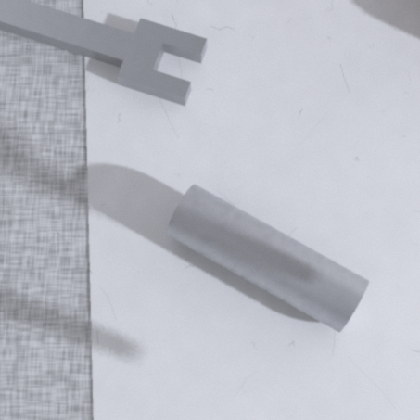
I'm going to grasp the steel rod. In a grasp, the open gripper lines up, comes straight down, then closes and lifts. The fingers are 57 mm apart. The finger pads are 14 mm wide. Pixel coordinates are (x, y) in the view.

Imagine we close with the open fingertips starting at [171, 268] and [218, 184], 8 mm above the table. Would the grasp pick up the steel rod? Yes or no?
No
